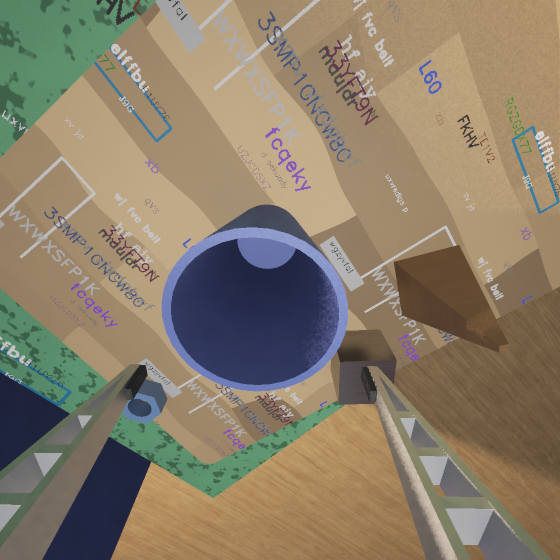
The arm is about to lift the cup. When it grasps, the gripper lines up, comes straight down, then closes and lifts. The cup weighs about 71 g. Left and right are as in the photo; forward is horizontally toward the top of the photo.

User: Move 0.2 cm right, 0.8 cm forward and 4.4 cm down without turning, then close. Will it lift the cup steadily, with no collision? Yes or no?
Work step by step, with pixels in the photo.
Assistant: Open fingertips: (183, 301) and (346, 302)
Their height above the table: 7.3 cm
Way in: clear.
The fingers overlap it by 4.1 cm from their tips.
Width at the pads: 6.3 cm
Once gripped, the pads press on it about 20° from head-on.
Weight: about 71 g
Center of mass: (263, 265), 1.3 cm horizontally from the middle of where it's gripped
The pads can hold that.
Answer: Yes
